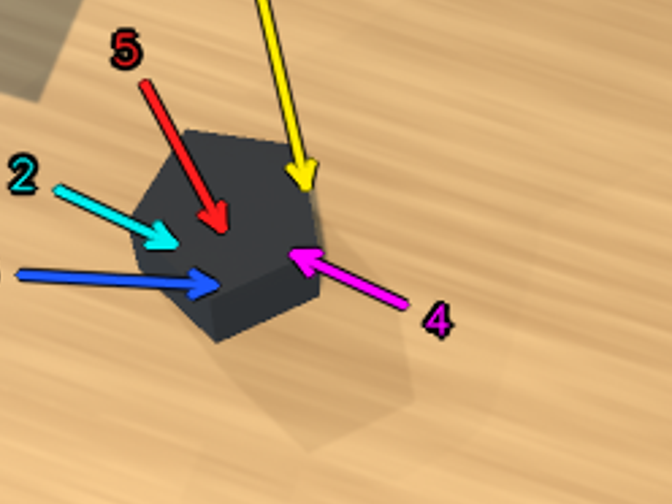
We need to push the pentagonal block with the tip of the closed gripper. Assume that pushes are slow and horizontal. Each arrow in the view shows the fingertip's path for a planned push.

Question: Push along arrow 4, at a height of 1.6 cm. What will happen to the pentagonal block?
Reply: It slides along with almost no turn.
